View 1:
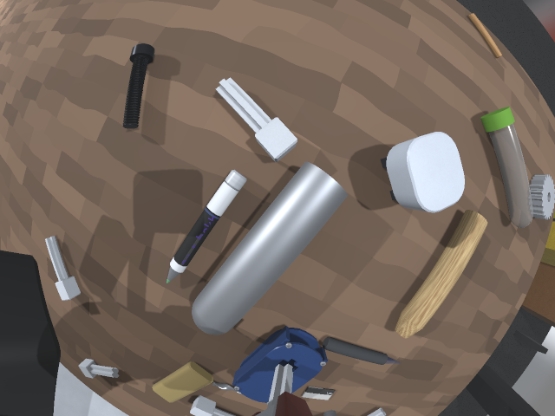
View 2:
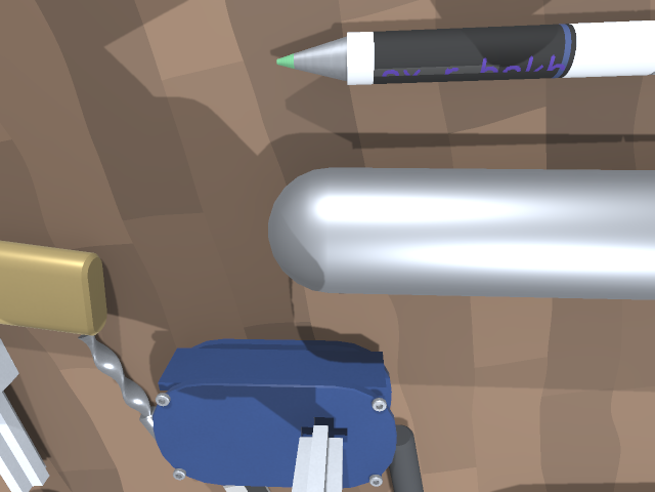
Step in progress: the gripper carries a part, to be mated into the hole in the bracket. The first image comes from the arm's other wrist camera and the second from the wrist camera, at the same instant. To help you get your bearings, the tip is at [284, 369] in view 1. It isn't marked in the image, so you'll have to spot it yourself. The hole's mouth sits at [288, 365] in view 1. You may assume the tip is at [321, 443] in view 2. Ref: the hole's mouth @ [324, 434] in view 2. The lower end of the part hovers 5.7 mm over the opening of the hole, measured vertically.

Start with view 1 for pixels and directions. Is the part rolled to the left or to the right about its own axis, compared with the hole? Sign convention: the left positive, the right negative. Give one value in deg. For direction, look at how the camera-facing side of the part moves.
0
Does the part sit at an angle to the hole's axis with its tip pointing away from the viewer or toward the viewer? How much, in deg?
5 deg away
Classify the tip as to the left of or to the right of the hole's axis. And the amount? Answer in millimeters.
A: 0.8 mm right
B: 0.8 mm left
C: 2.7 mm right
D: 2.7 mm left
D
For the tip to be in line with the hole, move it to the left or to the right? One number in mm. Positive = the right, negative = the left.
2.7
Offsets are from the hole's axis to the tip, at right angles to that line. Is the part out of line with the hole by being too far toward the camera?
Yes
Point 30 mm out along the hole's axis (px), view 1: [289, 398]
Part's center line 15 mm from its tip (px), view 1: [282, 384]
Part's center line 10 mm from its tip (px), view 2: [318, 472]
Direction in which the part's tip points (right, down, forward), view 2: [0.04, -0.29, 0.96]
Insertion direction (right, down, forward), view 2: [0.04, -0.41, 0.91]
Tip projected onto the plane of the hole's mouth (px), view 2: [322, 426]
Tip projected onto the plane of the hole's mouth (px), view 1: [284, 364]
